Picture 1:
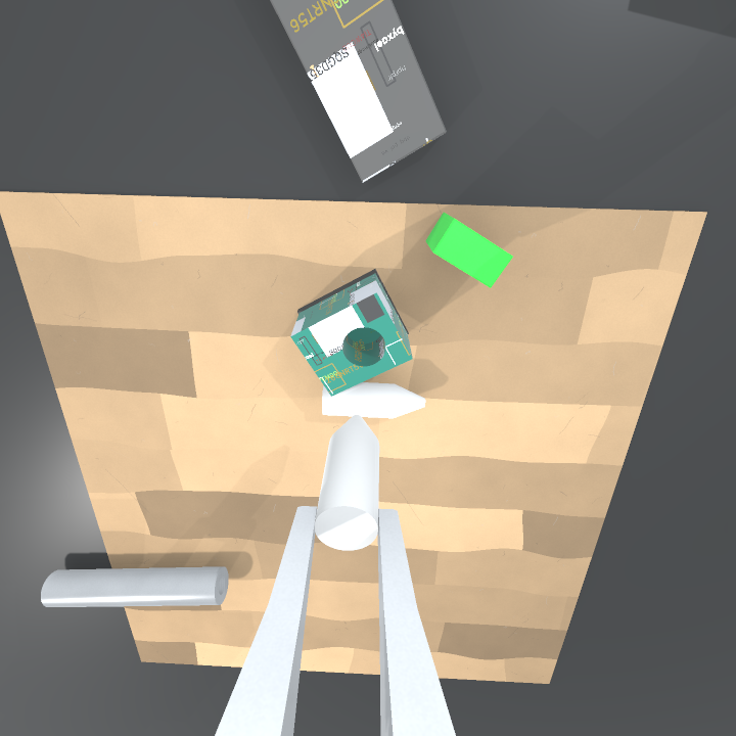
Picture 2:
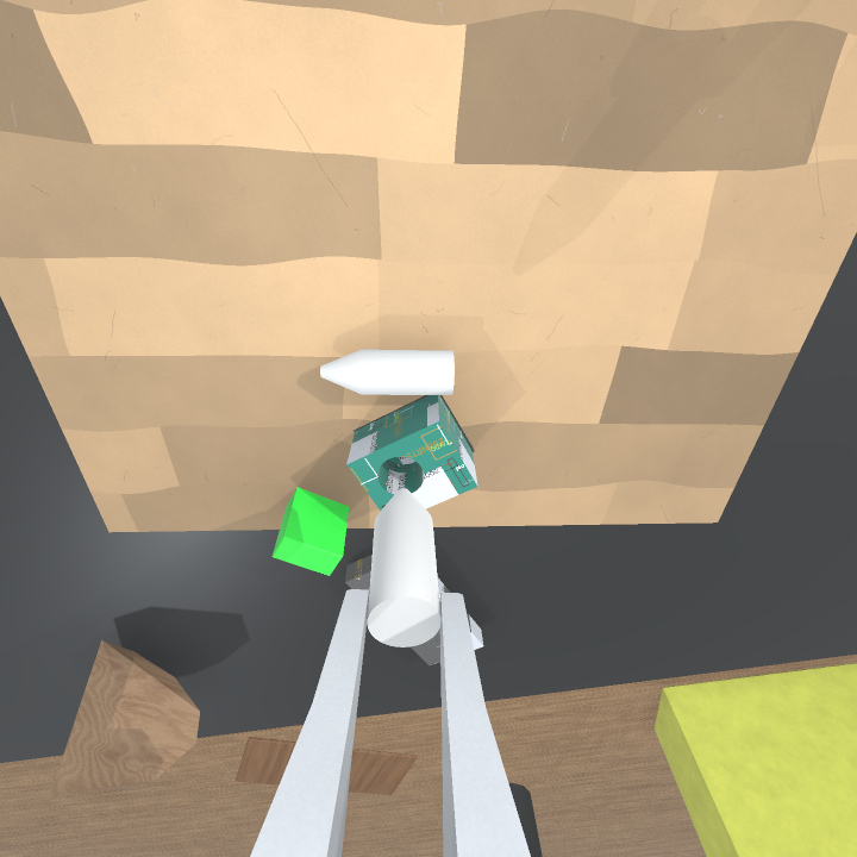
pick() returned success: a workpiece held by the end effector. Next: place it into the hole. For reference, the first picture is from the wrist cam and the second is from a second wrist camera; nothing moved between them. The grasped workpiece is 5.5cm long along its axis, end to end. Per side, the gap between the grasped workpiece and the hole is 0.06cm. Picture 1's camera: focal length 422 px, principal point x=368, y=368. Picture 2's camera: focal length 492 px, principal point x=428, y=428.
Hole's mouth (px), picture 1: x=364, y=347
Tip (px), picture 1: x=356, y=419
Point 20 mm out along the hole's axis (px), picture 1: x=363, y=368
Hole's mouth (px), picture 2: x=400, y=476
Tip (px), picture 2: x=403, y=493
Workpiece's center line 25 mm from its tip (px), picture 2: x=403, y=542
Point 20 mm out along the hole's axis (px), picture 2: x=398, y=505
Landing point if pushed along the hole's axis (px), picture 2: x=406, y=444
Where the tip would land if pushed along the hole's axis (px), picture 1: x=358, y=377
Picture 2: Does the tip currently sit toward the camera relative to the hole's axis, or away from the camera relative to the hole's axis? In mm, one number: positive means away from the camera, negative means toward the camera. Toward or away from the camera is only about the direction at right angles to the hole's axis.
-16
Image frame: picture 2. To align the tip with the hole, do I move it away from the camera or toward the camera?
Away
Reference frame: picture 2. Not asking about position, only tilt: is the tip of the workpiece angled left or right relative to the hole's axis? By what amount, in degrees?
Left, 2 deg
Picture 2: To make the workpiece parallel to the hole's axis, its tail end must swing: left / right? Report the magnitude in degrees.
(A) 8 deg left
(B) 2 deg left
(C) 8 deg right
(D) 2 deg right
B
